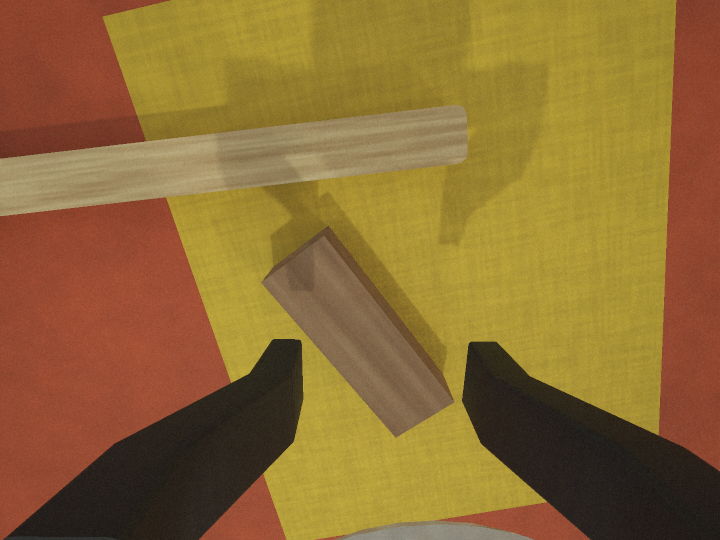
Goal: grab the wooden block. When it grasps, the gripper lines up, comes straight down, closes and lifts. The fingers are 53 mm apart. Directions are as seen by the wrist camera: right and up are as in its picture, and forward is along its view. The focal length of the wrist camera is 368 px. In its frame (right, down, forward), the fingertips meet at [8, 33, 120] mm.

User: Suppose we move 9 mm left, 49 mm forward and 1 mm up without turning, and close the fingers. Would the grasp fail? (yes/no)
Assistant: yes
